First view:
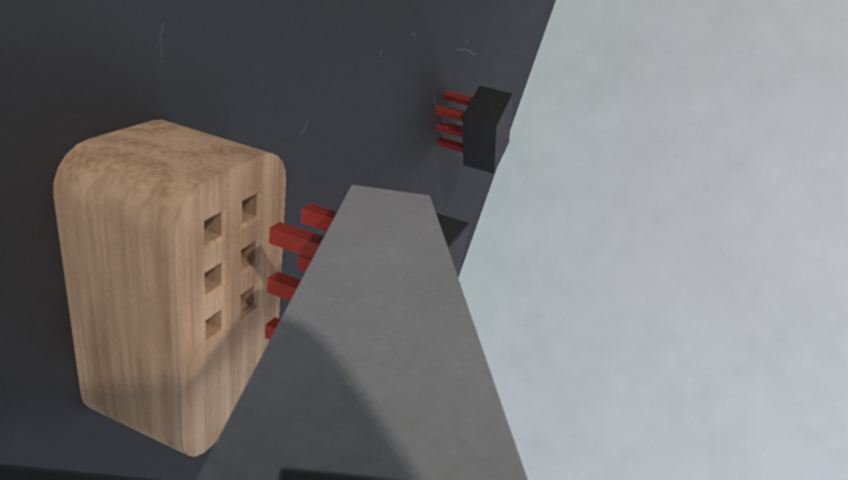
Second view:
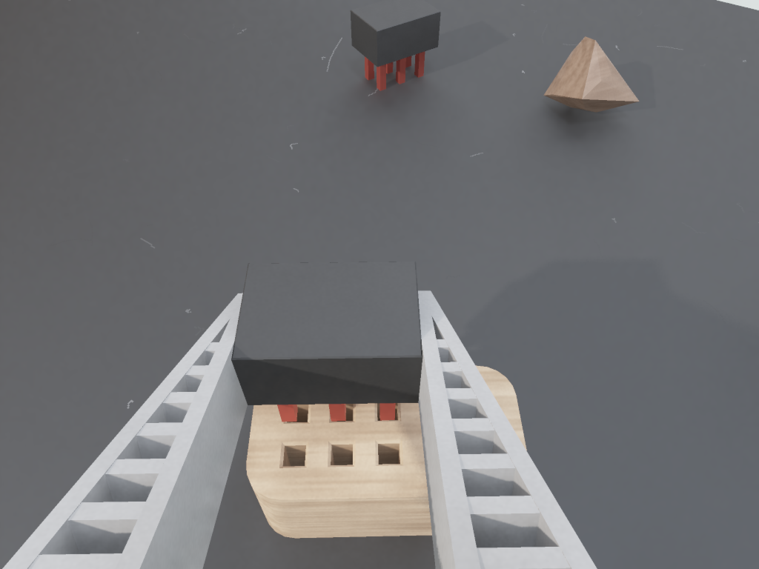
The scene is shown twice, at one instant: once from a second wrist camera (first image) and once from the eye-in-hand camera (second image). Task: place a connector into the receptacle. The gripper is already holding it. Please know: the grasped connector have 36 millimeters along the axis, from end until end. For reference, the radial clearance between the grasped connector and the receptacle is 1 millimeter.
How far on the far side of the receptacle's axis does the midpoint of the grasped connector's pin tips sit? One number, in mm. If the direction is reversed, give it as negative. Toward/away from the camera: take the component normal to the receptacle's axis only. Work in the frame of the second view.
6
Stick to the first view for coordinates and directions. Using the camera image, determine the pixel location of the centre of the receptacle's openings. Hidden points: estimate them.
[233, 268]
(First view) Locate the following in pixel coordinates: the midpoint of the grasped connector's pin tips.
[287, 270]
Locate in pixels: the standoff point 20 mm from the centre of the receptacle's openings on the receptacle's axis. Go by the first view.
[312, 297]
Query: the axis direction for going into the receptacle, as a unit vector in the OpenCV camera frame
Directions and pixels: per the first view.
[-0.92, -0.30, 0.27]
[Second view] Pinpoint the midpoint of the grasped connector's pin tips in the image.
[339, 392]
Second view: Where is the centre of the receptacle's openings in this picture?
[342, 431]
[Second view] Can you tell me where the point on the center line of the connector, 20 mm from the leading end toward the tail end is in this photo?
[334, 348]
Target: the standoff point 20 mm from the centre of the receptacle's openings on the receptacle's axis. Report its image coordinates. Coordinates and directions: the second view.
[337, 393]
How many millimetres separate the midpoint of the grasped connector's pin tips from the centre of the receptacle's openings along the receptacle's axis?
10 mm
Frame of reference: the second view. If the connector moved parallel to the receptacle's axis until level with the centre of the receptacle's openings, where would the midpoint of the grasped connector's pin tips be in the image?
[341, 411]
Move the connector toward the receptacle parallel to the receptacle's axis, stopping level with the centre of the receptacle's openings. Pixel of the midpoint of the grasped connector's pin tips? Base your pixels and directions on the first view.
[249, 256]
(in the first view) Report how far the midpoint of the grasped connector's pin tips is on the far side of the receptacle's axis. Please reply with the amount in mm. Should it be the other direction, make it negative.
4
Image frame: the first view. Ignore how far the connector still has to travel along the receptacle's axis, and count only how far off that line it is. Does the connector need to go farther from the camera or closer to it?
Closer to the camera, by 4 mm.
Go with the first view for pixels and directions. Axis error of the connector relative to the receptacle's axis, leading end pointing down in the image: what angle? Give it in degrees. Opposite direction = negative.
0
